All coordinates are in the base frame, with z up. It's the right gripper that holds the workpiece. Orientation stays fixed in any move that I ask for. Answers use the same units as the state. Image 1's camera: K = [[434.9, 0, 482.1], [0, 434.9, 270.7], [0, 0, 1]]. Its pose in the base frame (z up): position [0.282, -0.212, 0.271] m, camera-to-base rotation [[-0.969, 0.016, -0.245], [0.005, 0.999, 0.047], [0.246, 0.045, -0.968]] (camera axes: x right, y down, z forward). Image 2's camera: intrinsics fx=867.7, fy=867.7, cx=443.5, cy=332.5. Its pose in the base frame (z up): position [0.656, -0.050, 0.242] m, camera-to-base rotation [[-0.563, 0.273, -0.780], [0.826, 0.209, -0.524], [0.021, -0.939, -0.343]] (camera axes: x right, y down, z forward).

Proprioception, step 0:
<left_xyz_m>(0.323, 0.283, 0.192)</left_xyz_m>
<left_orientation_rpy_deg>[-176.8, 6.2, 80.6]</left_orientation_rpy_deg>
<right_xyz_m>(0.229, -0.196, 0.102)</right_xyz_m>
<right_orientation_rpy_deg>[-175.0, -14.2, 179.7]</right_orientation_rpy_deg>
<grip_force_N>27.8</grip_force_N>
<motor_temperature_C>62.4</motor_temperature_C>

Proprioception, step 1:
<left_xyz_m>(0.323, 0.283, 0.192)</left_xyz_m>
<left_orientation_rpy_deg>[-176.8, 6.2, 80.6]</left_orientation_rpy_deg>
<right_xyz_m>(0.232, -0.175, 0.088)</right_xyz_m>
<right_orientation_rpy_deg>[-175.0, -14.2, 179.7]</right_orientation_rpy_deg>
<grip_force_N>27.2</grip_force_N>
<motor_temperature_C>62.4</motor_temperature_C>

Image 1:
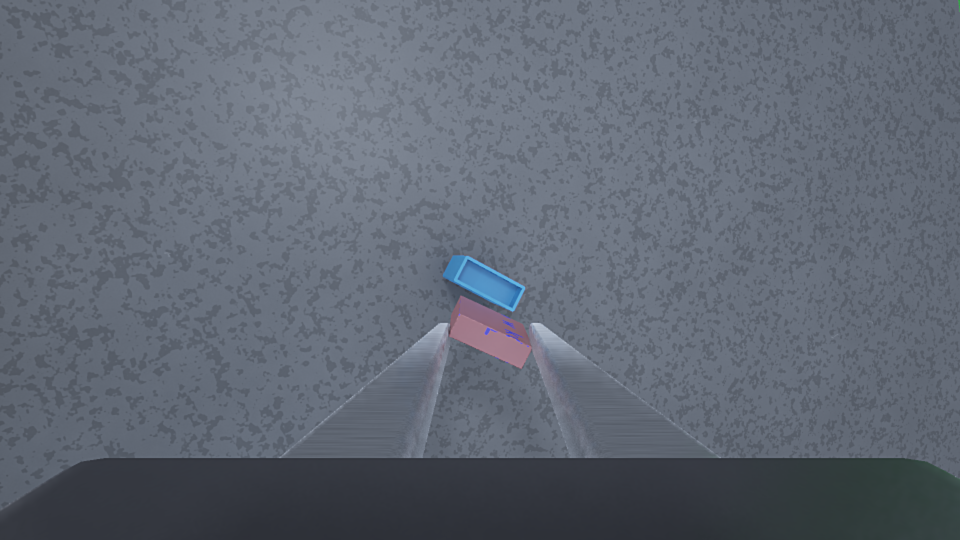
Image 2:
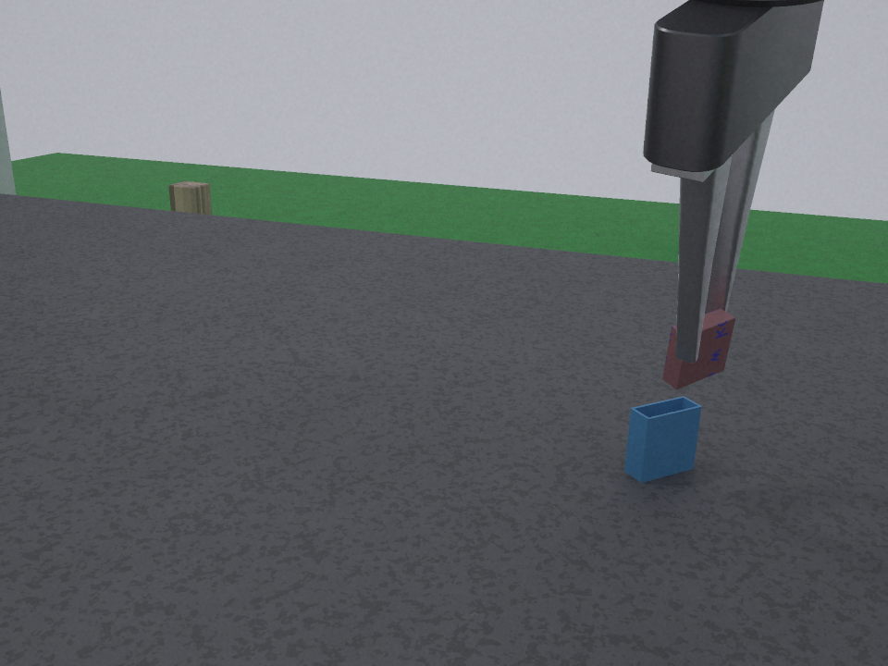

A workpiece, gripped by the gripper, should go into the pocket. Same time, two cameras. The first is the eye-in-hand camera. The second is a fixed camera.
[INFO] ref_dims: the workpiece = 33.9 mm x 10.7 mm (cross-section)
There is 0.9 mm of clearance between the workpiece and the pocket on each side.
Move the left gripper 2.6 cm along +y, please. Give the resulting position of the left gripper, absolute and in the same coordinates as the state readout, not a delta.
(0.323, 0.309, 0.192)
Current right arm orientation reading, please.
[-175.0, -14.2, 179.7]
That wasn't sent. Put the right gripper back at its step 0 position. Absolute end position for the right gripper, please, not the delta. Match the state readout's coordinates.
(0.229, -0.196, 0.102)
